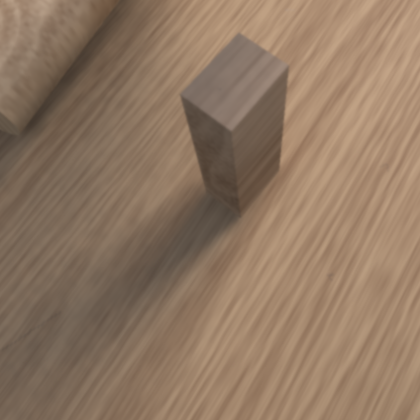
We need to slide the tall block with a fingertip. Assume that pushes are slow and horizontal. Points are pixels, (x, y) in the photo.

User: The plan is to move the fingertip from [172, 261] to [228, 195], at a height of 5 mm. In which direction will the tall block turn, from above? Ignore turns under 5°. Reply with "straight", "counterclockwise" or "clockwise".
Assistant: straight
